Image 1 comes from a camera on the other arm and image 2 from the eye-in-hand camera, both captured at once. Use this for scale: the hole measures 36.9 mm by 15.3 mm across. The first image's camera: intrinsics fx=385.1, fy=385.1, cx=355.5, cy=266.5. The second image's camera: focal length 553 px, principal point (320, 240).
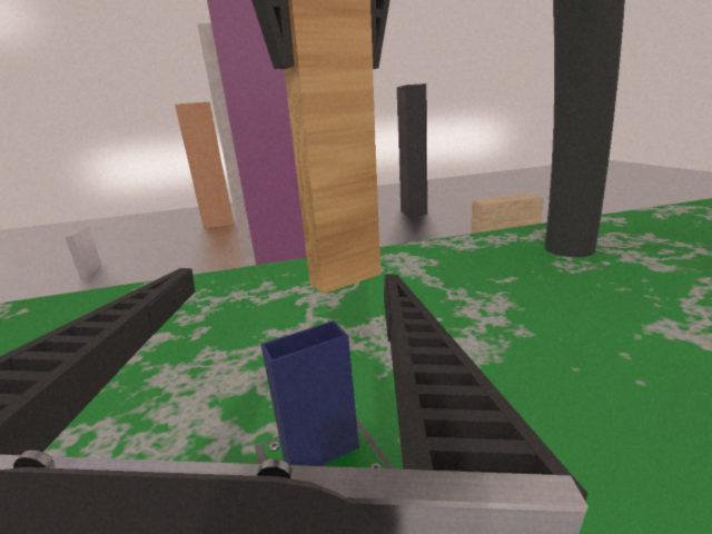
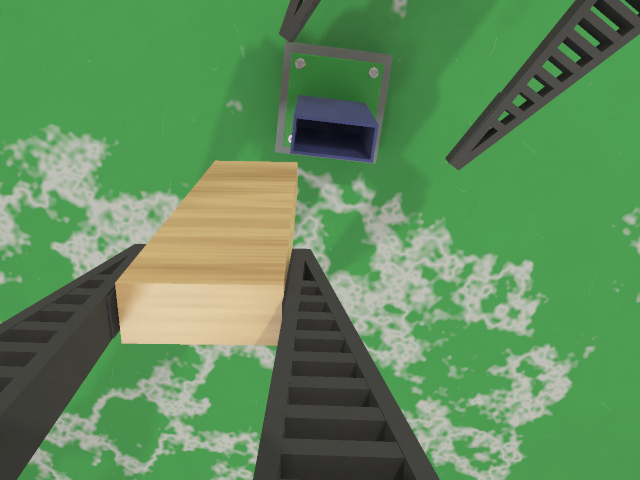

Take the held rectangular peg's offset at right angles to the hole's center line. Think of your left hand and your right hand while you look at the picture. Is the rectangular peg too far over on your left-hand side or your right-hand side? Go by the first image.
It's too far over on the right-hand side.
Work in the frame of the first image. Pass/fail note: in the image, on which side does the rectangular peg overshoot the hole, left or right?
Right
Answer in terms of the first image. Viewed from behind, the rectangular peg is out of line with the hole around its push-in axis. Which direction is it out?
Counterclockwise
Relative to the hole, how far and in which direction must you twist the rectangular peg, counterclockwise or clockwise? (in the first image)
Twist it 5° clockwise.
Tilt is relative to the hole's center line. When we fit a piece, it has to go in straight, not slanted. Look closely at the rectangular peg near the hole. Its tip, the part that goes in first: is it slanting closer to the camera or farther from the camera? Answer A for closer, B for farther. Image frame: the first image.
B
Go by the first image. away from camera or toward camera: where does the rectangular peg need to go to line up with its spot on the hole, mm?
toward camera, 28.4 mm
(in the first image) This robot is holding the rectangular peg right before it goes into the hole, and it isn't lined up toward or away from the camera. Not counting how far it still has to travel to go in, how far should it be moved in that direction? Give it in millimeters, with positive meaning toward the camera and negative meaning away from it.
+28.4 mm
